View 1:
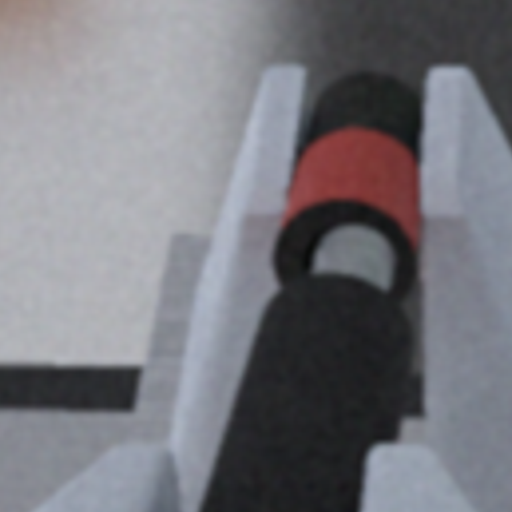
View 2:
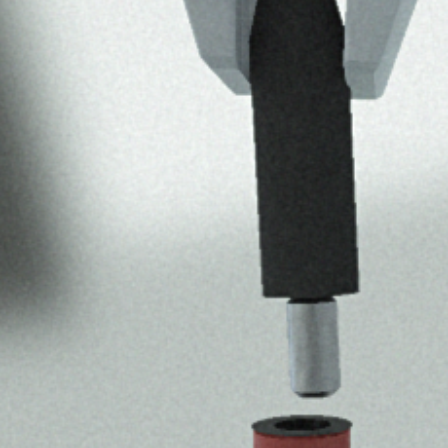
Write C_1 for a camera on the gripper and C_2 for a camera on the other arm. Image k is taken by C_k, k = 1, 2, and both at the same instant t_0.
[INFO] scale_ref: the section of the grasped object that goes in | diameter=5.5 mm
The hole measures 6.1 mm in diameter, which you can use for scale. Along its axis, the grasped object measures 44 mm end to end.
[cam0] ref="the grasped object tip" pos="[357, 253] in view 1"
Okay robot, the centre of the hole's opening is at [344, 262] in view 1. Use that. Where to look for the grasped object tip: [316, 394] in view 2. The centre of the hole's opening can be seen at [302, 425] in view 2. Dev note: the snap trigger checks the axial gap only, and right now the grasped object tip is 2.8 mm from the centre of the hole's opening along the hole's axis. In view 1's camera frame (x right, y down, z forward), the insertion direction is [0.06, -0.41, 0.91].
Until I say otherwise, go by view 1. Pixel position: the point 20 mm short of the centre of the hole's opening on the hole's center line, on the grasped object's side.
[314, 421]
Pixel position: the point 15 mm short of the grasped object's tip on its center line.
[327, 374]
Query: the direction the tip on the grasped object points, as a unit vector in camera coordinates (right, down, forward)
[0.10, -0.44, 0.89]
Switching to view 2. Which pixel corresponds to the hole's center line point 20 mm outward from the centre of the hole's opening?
[300, 235]
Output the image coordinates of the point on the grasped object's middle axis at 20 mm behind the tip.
[307, 209]
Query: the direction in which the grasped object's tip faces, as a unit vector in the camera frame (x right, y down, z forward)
[0.04, 0.99, 0.10]
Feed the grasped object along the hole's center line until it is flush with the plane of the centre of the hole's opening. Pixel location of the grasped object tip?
[316, 420]
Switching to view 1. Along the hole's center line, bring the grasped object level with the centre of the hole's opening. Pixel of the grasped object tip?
[360, 234]
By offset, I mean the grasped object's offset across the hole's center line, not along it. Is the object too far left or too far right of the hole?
right
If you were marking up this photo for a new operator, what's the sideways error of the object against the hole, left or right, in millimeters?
Right, 0.8 mm
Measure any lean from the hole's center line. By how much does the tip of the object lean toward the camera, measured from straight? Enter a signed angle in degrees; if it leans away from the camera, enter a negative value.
2°
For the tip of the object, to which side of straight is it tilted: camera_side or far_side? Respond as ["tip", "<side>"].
["tip", "camera_side"]
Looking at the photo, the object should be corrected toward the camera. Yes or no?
No
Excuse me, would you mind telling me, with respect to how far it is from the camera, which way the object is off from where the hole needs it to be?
Too near the camera
